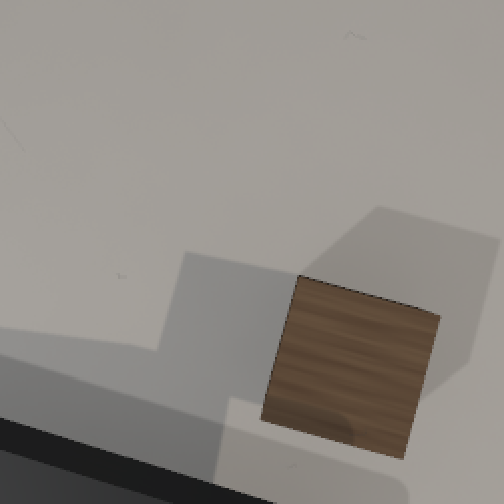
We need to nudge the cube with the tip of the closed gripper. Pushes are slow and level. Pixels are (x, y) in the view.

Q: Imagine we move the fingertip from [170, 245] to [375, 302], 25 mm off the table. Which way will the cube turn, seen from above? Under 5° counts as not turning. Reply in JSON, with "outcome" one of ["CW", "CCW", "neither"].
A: {"outcome": "CW"}
